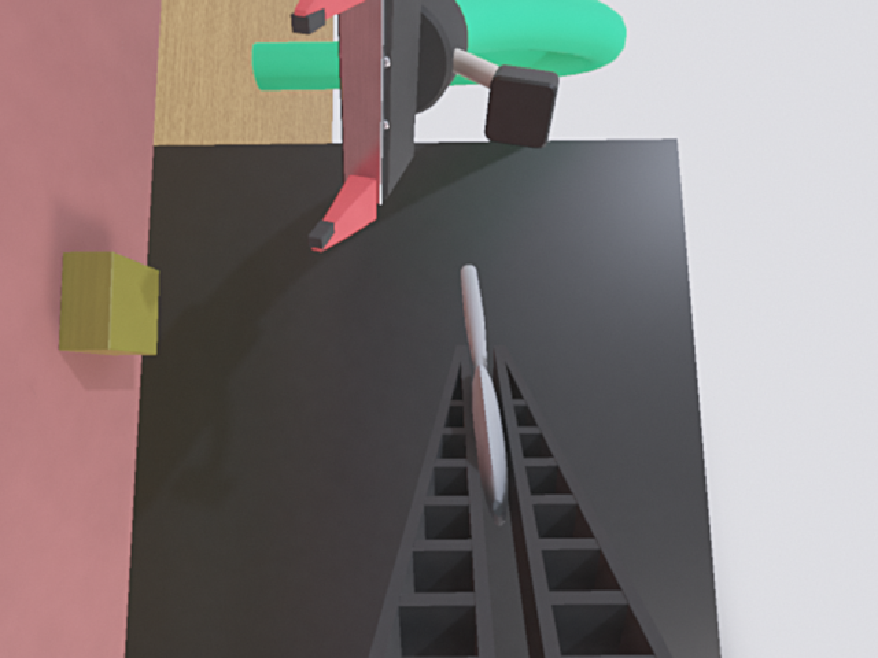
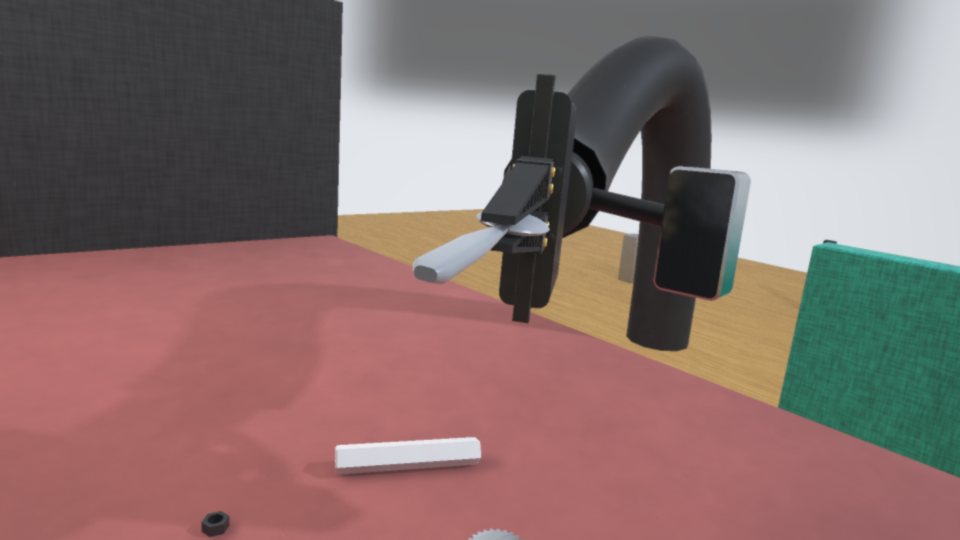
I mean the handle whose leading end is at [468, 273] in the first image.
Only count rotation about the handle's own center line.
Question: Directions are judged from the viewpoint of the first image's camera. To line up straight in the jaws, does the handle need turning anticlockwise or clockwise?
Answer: clockwise

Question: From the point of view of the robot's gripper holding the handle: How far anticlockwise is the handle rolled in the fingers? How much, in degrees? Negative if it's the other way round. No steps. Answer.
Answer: 7

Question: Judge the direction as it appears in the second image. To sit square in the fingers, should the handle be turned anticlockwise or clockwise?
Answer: anticlockwise
